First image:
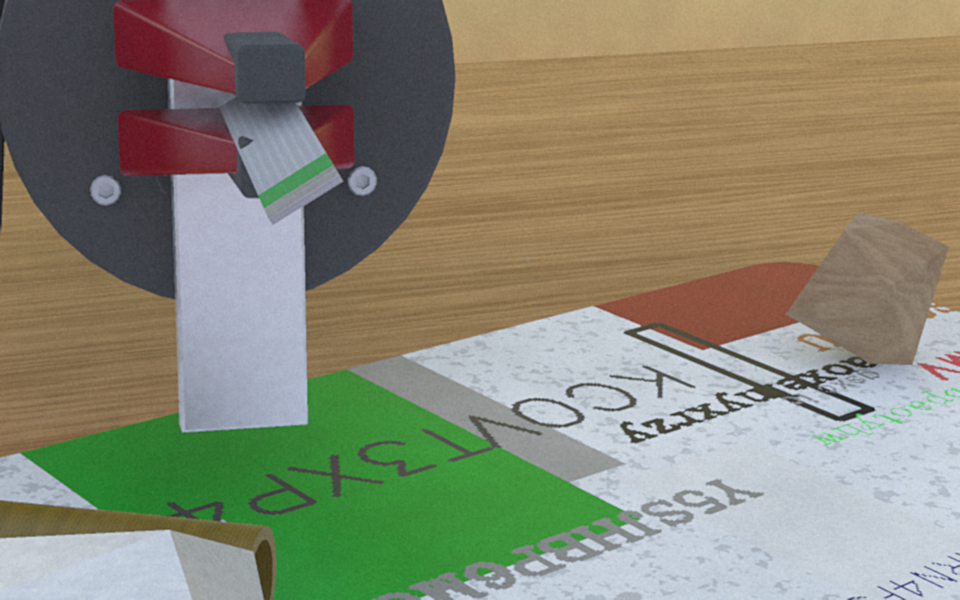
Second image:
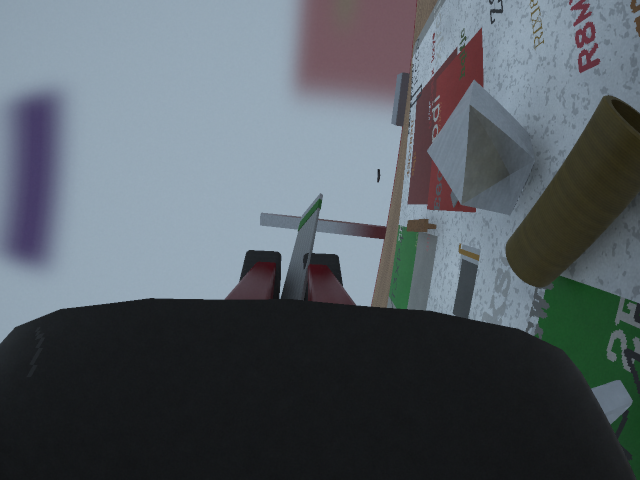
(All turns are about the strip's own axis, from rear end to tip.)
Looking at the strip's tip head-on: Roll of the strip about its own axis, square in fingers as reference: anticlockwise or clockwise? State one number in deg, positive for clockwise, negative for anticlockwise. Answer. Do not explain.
-31

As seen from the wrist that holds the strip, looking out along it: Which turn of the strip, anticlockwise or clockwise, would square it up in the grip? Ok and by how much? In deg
Anticlockwise, 31°
